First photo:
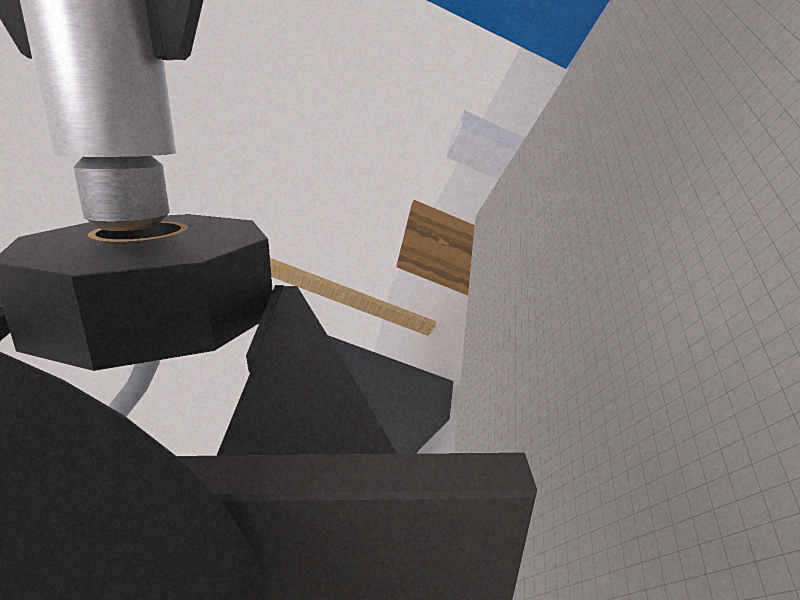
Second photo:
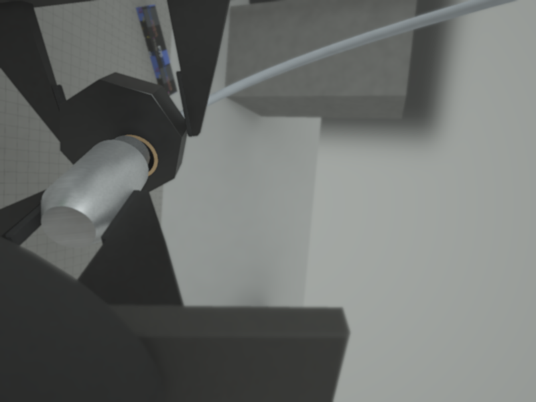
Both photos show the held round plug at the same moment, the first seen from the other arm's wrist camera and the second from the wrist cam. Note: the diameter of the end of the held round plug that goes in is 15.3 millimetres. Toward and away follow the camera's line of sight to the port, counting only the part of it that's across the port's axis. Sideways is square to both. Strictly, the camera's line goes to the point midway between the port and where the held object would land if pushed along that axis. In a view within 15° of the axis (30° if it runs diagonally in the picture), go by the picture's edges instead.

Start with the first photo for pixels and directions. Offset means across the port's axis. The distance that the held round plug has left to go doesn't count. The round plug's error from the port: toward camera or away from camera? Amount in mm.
Toward camera, 2.4 mm.
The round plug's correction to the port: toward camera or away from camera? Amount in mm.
Away from camera, 2.4 mm.
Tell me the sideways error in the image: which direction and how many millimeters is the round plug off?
Left, 1.6 mm
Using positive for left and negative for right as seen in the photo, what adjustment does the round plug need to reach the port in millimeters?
-1.6 mm
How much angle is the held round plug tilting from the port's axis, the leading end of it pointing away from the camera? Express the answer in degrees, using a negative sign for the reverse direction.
-1
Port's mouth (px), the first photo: [139, 230]
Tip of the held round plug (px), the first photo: [130, 225]
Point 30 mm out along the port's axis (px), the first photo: [111, 72]
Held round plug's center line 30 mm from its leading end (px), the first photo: [101, 61]
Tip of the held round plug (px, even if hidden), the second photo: [131, 152]
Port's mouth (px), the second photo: [134, 157]
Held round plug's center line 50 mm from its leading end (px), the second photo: [70, 225]
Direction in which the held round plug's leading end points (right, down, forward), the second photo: [-0.03, -0.52, 0.85]
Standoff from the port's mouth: 1.7 mm
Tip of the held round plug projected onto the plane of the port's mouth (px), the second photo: [132, 150]
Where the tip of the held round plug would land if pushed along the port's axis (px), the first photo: [131, 233]
